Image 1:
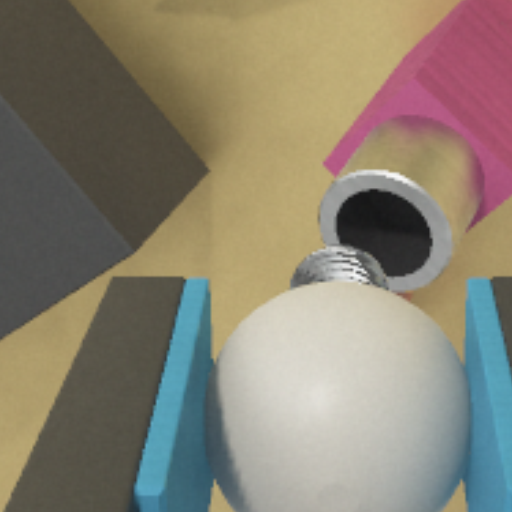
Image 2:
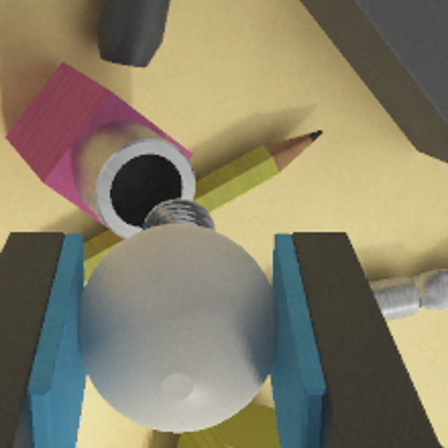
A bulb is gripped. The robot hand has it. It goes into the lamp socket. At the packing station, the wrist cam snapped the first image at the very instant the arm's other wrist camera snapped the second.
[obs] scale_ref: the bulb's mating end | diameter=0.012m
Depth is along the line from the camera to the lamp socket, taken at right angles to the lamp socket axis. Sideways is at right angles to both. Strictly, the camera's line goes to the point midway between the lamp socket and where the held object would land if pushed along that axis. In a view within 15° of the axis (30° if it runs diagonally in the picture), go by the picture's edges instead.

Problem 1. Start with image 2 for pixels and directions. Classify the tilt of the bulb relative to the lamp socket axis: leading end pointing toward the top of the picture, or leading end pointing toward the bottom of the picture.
up
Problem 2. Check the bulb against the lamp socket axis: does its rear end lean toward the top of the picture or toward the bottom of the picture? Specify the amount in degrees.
down, 8.1 degrees
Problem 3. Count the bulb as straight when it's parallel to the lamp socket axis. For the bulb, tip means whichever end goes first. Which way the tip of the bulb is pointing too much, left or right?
It points too much to the right.
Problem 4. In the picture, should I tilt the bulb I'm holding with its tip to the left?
Yes
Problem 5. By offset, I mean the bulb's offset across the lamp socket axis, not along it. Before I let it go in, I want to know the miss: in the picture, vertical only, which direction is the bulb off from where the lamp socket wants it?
Down
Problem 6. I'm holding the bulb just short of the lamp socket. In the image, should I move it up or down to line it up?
up
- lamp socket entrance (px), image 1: [383, 233]
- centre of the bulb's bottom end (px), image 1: [339, 287]
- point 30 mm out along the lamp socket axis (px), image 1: [295, 374]
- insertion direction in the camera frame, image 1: [0.35, -0.45, 0.82]
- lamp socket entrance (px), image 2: [146, 191]
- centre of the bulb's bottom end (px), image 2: [178, 230]
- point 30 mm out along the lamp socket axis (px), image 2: [211, 246]
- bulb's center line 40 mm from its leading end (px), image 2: [177, 382]
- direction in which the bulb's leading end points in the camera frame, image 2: [0.00, -0.35, 0.94]
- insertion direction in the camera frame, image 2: [-0.35, -0.20, 0.92]
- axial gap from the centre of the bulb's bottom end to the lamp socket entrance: 15.9 mm
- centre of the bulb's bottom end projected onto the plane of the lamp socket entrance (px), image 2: [147, 202]
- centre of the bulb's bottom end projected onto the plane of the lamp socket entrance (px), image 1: [382, 219]
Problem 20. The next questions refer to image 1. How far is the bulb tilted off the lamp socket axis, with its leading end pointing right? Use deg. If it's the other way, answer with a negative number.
-14.4
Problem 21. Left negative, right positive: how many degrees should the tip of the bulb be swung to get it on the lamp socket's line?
14.4°
